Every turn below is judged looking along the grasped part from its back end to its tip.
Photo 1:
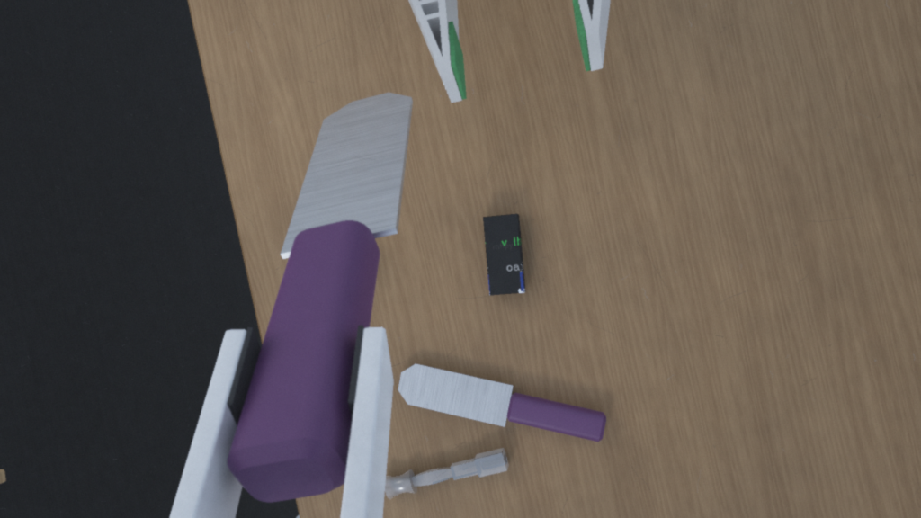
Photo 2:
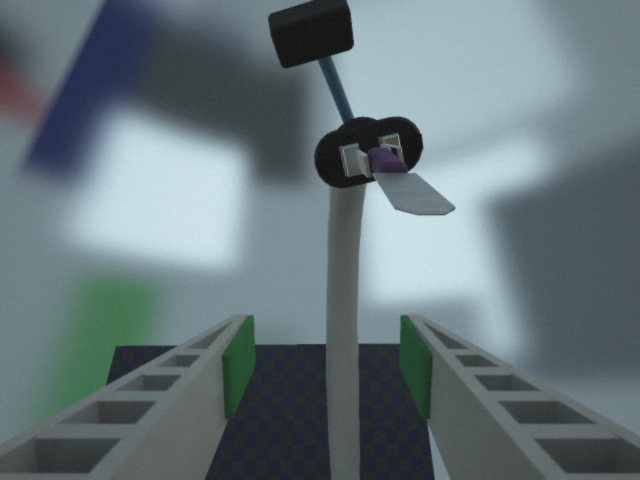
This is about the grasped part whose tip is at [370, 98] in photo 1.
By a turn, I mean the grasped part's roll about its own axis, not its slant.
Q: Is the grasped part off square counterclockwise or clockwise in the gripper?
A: Counterclockwise

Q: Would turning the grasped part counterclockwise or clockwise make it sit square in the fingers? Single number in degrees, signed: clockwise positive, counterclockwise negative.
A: +14

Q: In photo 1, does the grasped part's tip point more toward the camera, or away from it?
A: Away
